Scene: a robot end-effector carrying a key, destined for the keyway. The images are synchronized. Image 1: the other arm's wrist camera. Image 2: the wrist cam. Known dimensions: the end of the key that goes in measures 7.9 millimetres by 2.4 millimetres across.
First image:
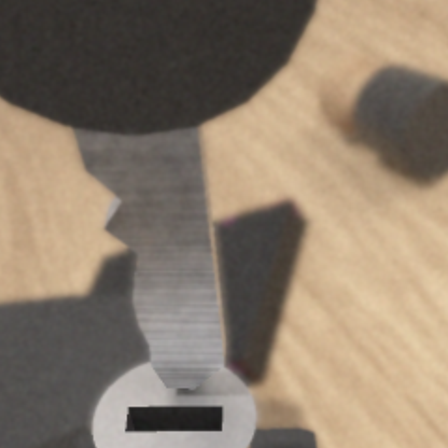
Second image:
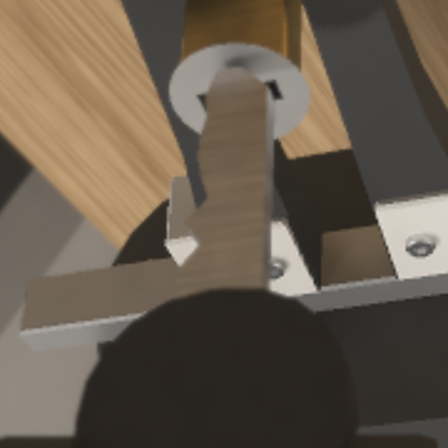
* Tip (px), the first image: (182, 377)
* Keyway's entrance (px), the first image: (174, 419)
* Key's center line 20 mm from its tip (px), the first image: (148, 186)
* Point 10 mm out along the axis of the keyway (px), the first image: (158, 338)
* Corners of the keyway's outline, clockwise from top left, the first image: (128, 407), (223, 405), (222, 431), (125, 432)
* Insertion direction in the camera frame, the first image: [0.02, 0.59, 0.81]
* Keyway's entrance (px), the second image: (240, 96)
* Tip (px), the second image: (232, 77)
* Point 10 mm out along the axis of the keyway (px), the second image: (236, 177)
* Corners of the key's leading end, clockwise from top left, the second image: (216, 70), (240, 66), (247, 84), (224, 88)
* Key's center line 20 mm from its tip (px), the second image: (223, 250)
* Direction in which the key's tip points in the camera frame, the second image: [0.00, -0.90, 0.43]
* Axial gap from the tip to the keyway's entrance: 1.1 mm
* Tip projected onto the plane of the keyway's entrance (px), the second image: (232, 69)
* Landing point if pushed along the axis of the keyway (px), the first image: (183, 385)
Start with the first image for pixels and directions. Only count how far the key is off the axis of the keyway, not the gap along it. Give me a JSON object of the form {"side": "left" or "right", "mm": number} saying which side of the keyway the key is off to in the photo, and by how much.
{"side": "right", "mm": 1.3}
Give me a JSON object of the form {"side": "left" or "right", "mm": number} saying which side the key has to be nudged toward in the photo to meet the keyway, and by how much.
{"side": "left", "mm": 1.3}
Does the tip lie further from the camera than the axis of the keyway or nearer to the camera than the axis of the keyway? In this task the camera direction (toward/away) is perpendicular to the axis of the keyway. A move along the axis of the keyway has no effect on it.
Further
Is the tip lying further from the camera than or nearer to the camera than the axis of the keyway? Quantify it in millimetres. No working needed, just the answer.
3.5 mm further
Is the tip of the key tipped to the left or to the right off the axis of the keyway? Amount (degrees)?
0°
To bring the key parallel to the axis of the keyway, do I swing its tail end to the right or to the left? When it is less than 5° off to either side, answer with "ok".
ok
